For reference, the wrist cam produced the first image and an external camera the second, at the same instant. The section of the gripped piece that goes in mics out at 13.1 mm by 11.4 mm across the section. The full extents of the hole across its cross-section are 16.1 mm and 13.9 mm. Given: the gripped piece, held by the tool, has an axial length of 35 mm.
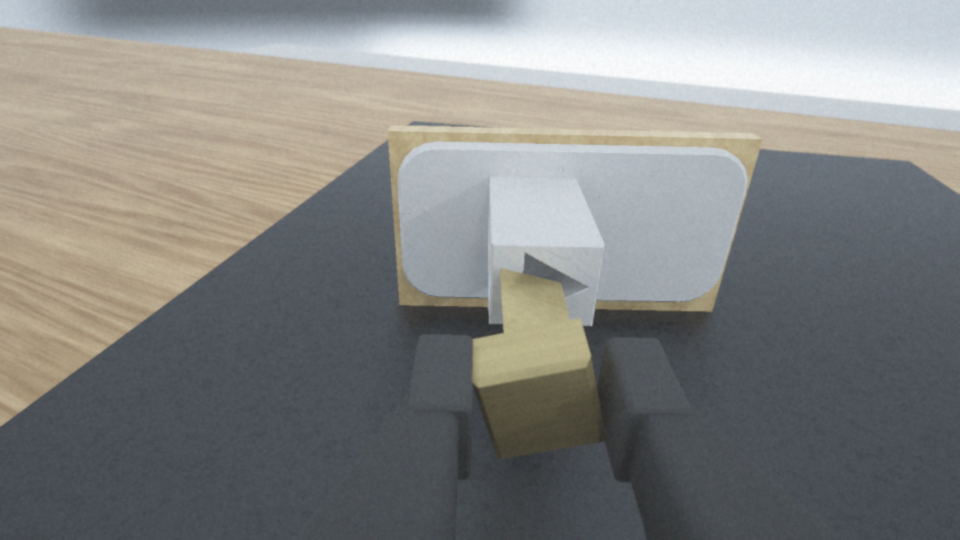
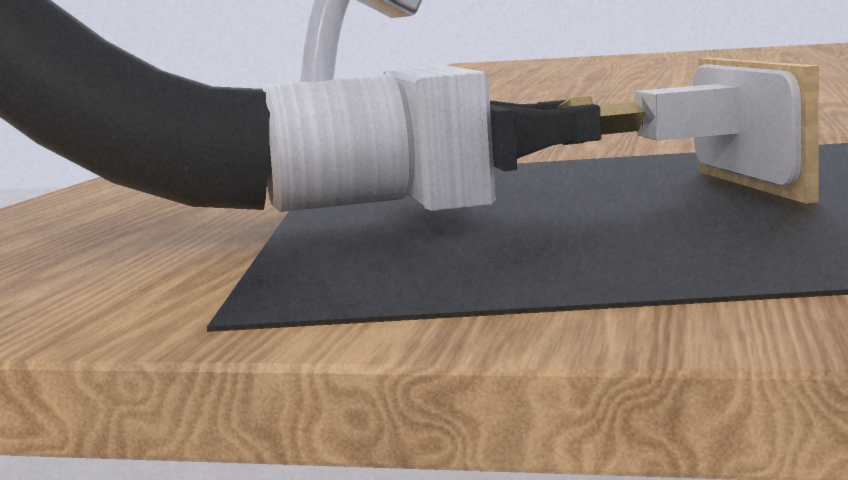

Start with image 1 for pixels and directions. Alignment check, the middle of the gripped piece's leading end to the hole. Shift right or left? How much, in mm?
4.1 mm right

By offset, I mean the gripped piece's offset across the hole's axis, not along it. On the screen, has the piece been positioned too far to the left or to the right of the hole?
It has been positioned too far to the left.

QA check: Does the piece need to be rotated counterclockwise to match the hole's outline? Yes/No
No

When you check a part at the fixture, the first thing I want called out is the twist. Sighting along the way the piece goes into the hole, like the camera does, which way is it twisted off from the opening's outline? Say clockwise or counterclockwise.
counterclockwise
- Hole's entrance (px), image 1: x=544, y=287
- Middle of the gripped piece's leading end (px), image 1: x=524, y=290
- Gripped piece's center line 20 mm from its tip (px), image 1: x=533, y=352
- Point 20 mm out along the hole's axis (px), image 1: x=555, y=347
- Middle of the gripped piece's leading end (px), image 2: x=639, y=115
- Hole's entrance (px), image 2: x=646, y=115
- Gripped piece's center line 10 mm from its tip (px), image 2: x=618, y=117
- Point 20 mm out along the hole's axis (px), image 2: x=602, y=119
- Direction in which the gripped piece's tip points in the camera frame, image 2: [0.98, -0.11, 0.19]
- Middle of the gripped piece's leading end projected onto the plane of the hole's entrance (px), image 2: x=642, y=114
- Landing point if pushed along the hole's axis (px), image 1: x=524, y=287
